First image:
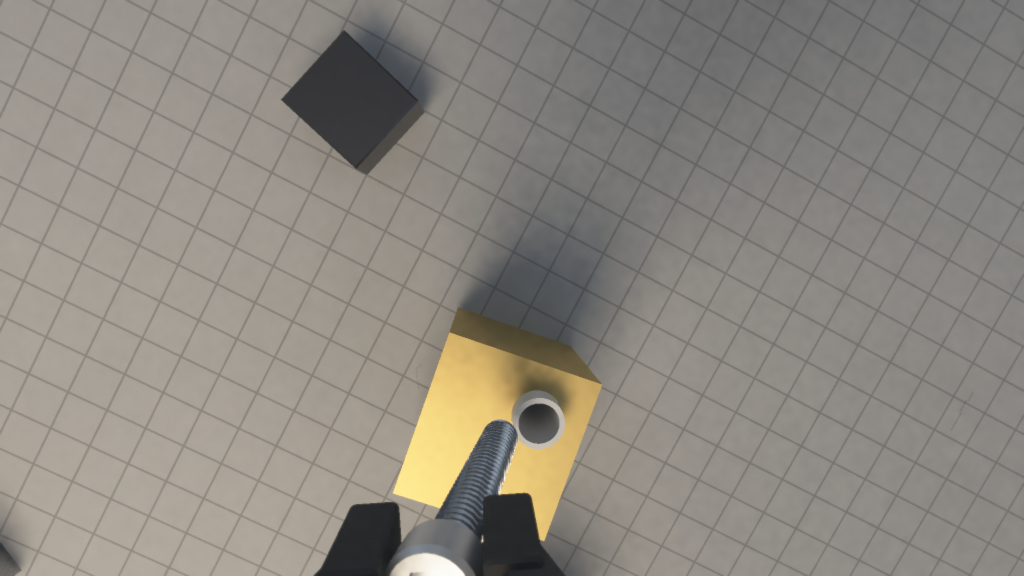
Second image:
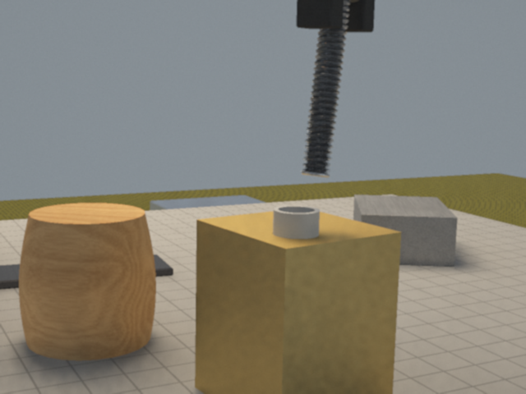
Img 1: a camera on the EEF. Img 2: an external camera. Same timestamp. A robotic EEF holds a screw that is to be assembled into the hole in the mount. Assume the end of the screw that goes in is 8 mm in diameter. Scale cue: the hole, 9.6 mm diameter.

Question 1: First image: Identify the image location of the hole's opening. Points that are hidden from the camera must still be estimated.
(539, 423)
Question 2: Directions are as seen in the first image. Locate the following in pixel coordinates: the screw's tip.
(500, 436)
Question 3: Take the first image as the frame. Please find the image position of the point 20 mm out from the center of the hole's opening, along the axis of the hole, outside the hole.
(548, 456)
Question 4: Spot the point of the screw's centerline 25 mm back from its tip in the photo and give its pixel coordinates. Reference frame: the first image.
(477, 486)
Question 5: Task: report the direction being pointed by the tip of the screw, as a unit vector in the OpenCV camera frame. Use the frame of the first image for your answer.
[0.14, -0.10, 0.99]
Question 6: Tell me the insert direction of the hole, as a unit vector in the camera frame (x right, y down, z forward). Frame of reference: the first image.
[-0.05, -0.09, 0.99]
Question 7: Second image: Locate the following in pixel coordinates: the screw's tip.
(315, 176)
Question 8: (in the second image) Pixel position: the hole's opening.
(296, 209)
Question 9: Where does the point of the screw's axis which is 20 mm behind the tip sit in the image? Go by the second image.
(324, 101)
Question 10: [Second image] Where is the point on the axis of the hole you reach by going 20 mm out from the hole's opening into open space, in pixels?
(298, 132)
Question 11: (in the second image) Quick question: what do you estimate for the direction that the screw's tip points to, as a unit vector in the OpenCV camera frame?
[-0.12, 0.99, 0.00]
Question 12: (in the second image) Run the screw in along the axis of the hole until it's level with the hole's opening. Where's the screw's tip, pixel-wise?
(314, 205)
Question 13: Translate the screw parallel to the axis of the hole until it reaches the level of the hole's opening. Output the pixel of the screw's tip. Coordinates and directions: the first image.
(499, 424)
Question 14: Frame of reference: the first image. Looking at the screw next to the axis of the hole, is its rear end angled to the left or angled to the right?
left
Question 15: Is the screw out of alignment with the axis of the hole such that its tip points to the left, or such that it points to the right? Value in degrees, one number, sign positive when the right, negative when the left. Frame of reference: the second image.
-5
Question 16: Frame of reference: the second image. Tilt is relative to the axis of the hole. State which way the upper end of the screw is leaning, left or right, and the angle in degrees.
Right, 5 degrees
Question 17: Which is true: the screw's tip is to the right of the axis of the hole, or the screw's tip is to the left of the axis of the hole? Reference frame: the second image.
right
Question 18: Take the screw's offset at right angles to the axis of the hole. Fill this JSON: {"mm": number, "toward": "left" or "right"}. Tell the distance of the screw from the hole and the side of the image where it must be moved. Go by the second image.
{"mm": 4.7, "toward": "left"}
